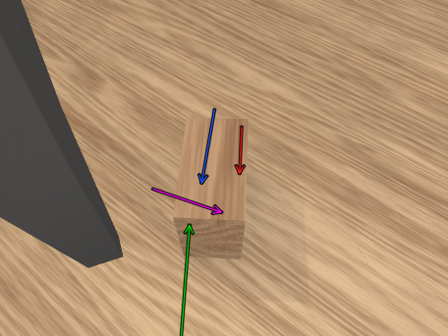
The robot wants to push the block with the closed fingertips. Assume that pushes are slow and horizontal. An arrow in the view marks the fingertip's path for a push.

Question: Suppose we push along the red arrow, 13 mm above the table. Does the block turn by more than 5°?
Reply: Yes
